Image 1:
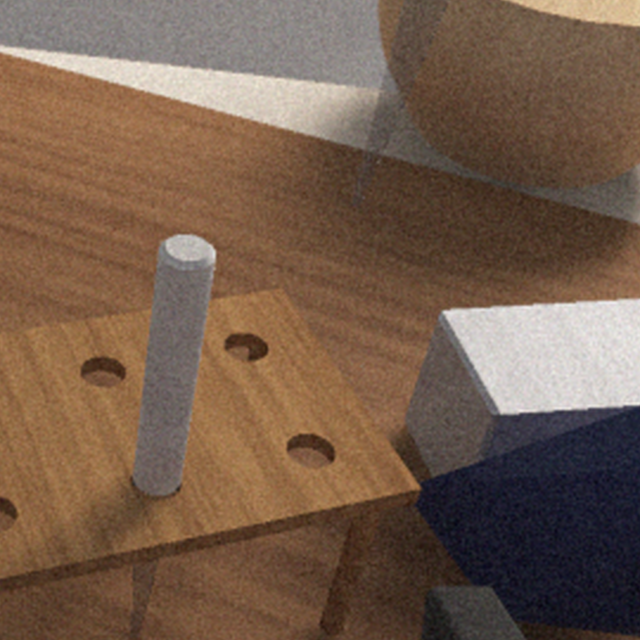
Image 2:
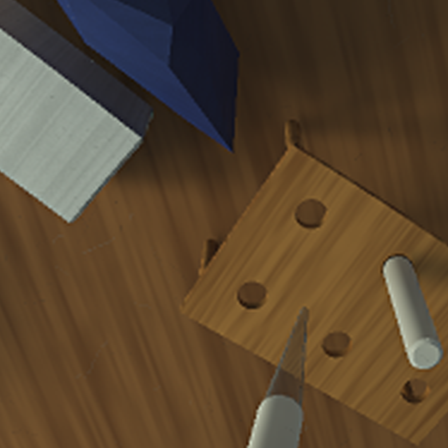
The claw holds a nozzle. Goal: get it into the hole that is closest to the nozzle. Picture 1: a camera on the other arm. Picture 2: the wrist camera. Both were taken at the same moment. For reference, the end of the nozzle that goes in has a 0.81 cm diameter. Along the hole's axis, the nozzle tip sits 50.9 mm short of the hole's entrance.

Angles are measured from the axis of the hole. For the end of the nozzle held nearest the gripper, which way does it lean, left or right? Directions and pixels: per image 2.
left

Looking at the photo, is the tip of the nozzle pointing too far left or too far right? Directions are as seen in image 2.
It's pointing too far right.

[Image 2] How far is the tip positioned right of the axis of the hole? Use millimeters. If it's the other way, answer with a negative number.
-5.0

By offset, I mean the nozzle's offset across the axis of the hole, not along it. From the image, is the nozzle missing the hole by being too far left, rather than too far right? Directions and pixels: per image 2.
Yes

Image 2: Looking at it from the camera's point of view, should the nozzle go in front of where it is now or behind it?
front

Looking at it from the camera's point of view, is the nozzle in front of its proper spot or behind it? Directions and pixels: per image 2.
behind

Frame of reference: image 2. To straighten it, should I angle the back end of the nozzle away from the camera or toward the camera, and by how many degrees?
Away from the camera, 3 degrees

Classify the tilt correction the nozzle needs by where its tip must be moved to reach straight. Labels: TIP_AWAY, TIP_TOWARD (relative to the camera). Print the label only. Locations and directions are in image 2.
TIP_TOWARD

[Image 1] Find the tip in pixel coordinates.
(355, 204)

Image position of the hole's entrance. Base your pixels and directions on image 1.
(310, 450)

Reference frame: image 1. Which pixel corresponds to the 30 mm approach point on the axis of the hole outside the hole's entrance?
(342, 328)

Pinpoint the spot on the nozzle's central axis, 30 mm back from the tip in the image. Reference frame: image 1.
(417, 25)

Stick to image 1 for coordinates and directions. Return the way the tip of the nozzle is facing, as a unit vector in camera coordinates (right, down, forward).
[-0.16, 0.77, 0.62]

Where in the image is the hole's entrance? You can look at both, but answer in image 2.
(311, 214)

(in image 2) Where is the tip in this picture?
(304, 309)

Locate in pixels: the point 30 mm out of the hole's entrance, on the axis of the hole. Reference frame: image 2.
(317, 255)

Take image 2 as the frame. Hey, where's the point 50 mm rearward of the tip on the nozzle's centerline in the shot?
(279, 418)

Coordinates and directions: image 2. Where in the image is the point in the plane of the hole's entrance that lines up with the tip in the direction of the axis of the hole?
(295, 230)

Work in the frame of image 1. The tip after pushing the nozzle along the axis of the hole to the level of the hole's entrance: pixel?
(300, 426)

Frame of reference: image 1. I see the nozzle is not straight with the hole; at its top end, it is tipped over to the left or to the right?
It is tipped to the right.

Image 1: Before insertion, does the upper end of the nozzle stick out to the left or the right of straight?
right
